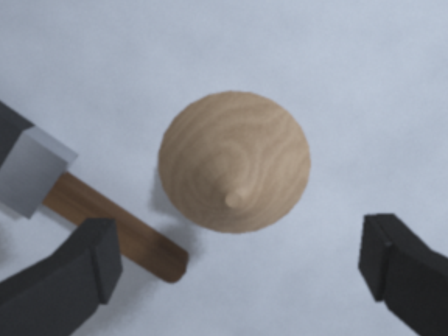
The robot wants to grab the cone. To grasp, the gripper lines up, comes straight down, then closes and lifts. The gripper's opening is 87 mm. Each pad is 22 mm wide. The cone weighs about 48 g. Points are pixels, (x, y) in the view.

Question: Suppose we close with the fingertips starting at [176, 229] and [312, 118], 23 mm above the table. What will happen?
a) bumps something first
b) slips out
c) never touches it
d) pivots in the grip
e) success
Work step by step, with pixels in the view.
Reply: Way in: clear.
The fingers overlap it by 16 mm from their tips.
They meet a corner or a slope.
That's too steep for friction to hold.
Answer: b
